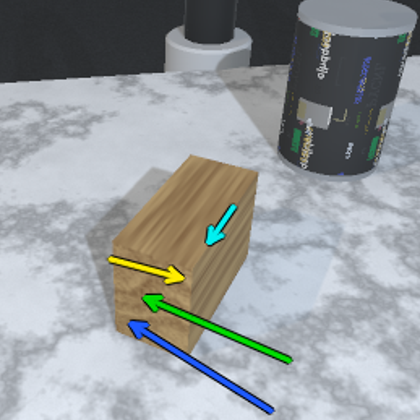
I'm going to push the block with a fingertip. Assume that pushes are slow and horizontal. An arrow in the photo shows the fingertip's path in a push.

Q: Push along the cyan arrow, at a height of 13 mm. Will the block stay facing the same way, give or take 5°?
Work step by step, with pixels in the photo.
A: The push goes from [233, 207] to [209, 242].
In the photo, it goes mostly down.
The center of mass is at [188, 249]. Projected to the push's height, it's at [187, 273].
The push's line passes through the center of mass.
Pushing down, through the center of mass, slides it with almost no turn.
Answer: Yes.
